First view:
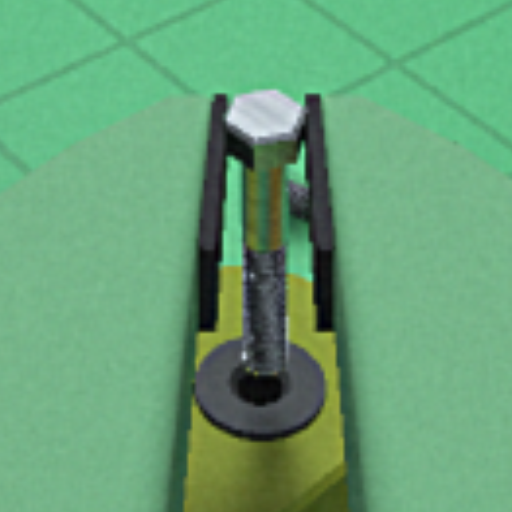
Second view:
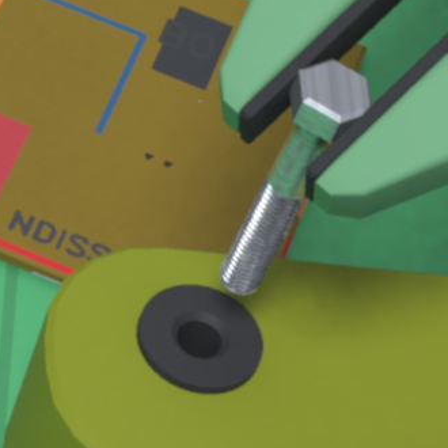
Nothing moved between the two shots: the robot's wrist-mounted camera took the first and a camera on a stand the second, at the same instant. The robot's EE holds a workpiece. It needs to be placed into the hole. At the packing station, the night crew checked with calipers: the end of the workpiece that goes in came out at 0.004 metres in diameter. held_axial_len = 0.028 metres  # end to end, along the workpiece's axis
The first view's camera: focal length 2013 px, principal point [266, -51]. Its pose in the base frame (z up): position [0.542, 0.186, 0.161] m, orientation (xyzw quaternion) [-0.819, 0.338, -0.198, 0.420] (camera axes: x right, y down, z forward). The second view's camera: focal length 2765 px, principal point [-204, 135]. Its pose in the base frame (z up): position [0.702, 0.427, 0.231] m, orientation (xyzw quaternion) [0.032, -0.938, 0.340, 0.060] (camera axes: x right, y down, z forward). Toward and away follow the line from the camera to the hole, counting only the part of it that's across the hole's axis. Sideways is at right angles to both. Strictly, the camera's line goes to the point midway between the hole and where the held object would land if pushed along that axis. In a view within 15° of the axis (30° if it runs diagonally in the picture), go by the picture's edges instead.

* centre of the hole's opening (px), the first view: [260, 382]
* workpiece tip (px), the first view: [264, 359]
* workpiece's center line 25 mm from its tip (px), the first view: [264, 146]
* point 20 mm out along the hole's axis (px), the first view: [269, 219]
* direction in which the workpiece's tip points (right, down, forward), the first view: [0.00, 0.81, 0.58]
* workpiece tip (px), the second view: [238, 278]
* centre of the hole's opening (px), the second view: [201, 335]
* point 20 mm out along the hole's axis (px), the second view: [256, 206]
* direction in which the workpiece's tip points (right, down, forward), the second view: [-0.18, 0.62, 0.77]
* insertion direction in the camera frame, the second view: [-0.13, 0.63, 0.76]
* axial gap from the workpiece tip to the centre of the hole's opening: 6.3 mm
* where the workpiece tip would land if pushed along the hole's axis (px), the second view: [221, 318]
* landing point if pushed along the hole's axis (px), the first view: [261, 409]
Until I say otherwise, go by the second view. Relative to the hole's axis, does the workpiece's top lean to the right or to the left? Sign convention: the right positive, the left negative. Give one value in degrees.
3
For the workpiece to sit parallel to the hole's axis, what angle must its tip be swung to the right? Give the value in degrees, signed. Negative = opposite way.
3
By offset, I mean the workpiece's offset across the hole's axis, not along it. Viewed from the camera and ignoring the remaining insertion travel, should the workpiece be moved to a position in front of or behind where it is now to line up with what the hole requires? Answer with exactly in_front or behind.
in_front
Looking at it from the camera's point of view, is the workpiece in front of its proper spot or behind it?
behind
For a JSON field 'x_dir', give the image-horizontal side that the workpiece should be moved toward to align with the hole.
left
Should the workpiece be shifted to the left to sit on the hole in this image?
Yes
